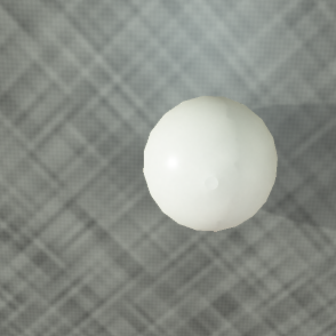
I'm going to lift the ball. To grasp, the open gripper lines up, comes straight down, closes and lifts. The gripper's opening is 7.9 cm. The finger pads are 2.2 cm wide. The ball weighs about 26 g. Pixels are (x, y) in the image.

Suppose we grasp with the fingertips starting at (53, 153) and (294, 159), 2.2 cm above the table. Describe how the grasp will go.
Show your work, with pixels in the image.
Way in: clear.
The fingers overlap it by 2.2 cm from their tips.
Width at the pads: 4.2 cm
Once gripped, the pads press on it head-on.
Weight: about 26 g
Center of mass: (210, 164), 0.3 cm horizontally from the middle of where it's gripped
The pads can hold that.
Answer: It's held firmly, and lifts cleanly.
